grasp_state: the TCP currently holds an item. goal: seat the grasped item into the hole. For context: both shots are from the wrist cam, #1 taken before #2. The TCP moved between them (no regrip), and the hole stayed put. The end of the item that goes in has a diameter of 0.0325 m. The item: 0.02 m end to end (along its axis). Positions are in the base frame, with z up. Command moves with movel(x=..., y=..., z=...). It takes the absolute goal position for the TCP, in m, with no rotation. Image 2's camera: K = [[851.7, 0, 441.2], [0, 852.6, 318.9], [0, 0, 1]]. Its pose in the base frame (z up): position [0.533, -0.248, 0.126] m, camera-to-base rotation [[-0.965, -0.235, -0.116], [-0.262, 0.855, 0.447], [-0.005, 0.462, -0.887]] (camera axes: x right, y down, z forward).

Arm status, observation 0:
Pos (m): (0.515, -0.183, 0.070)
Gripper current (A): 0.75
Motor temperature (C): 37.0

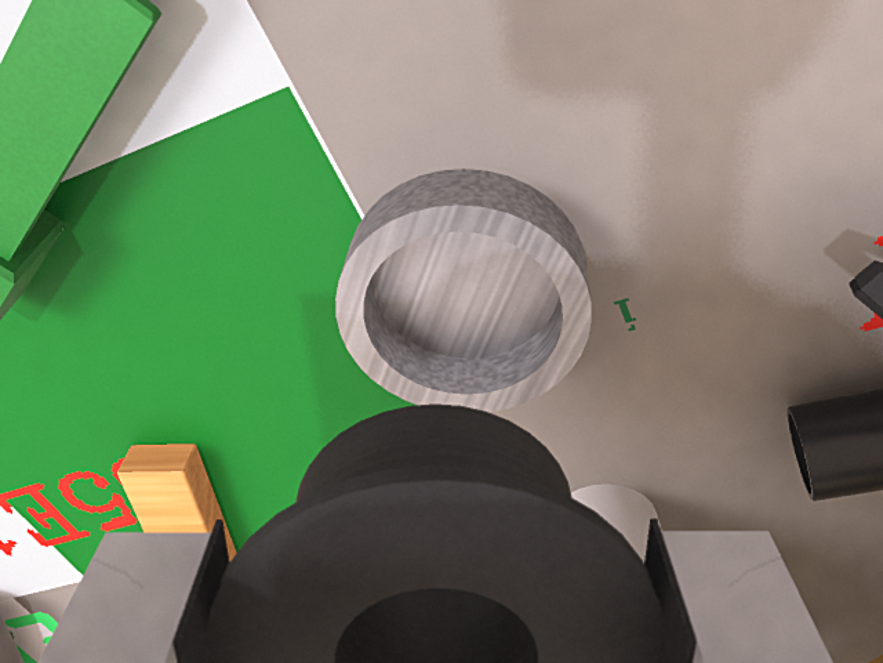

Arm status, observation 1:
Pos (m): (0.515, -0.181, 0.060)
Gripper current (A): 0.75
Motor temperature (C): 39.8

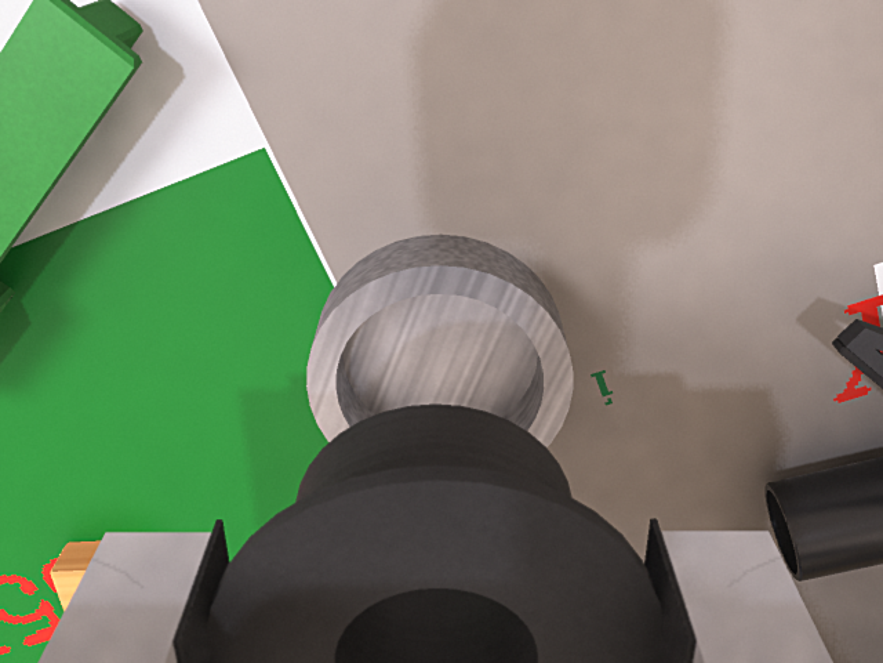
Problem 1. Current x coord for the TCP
0.515
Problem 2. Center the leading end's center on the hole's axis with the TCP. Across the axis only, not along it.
movel(x=0.513, y=-0.177, z=0.060)
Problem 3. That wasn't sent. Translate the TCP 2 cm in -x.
movel(x=0.495, y=-0.181, z=0.060)
